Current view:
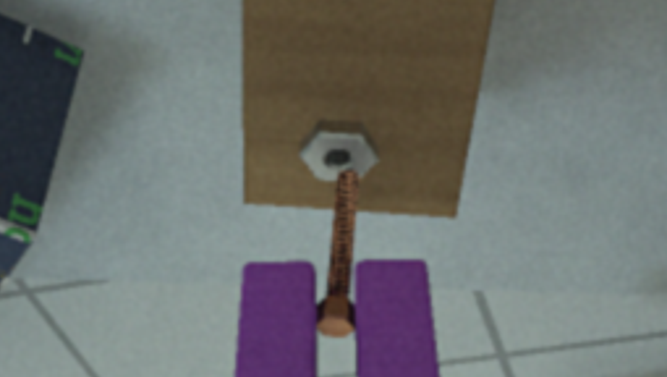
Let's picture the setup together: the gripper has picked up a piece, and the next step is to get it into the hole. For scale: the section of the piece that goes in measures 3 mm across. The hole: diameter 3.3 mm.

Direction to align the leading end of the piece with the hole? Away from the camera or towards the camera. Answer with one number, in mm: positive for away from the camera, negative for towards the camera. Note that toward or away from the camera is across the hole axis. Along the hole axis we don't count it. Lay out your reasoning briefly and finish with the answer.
Tip at [348, 175], hole at [338, 159]
Gap along the axis ≈ 0.2 mm
Pushed straight in, it lands at [348, 174]
Its miss has a component of 14.0 px away from the camera
Scale that way ≈ 5.16 px/mm
Offset = 14.0 / 5.16 = 2.7 mm
Final answer: -2.7
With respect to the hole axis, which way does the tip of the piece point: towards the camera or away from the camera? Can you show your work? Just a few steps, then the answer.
If it were straight, the piece would be seen about 48° from end-on
It's seen about 51° from end-on
Its tail end leans 51 - 48 = 3° away from the camera, so its tip points towards the camera
Final answer: Towards
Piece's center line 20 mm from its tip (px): [337, 303]
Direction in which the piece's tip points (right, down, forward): [0.08, -0.76, 0.64]
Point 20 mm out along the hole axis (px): [330, 283]
